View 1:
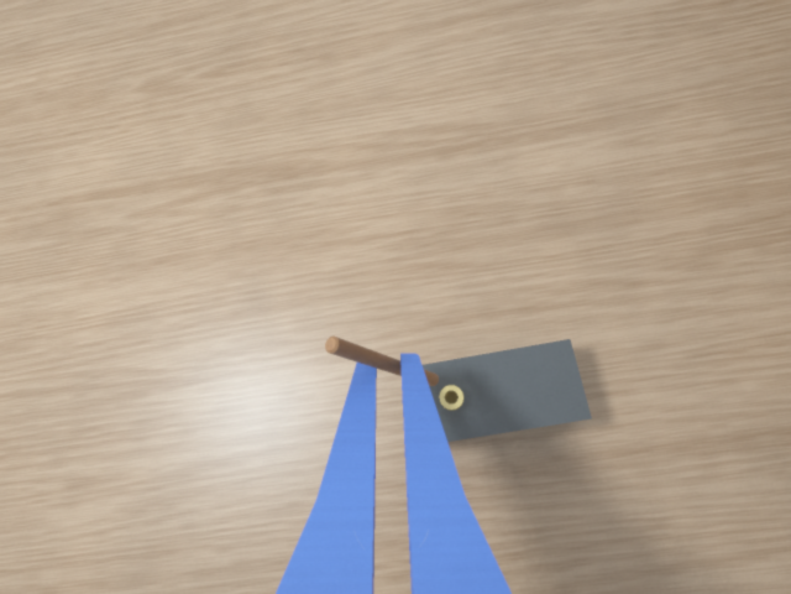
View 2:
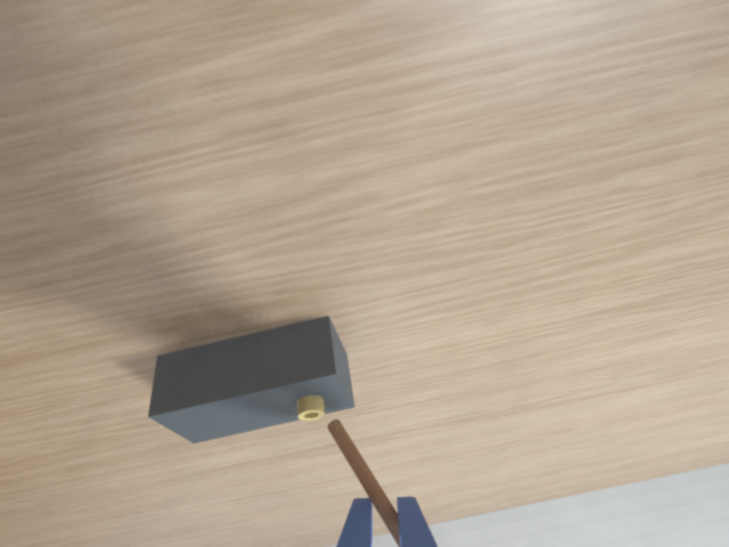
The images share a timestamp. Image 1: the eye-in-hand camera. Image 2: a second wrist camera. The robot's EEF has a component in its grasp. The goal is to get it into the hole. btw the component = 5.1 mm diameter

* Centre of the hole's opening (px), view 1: (451, 397)
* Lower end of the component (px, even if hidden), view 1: (433, 379)
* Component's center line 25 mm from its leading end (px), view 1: (400, 368)
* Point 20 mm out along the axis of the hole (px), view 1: (450, 392)
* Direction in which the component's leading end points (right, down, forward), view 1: [0.53, 0.30, 0.79]
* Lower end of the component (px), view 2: (332, 422)
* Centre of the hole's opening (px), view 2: (311, 415)
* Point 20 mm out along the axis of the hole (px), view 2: (316, 476)
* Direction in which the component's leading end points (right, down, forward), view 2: [-0.55, -0.69, 0.47]
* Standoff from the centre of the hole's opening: 1.2 mm
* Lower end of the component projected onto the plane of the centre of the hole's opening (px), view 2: (331, 419)
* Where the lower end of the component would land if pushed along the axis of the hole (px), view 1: (433, 380)

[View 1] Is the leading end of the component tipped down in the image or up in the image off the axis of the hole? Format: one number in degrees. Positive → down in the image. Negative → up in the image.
4

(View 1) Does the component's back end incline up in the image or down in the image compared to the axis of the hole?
Up

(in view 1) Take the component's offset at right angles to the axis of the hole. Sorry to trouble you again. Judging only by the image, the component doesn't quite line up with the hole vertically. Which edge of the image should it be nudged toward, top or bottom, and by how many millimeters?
Bottom, 6.6 mm

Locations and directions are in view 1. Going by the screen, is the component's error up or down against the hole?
The error is up on the screen.

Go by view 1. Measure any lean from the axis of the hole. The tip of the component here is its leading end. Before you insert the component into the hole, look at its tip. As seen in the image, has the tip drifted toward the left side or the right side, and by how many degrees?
The right side, 25 degrees

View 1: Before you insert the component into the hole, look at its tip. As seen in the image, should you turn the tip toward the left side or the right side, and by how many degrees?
The left side, 25 degrees

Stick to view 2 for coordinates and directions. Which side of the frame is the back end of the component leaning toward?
Right

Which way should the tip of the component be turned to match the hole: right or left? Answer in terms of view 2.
Right
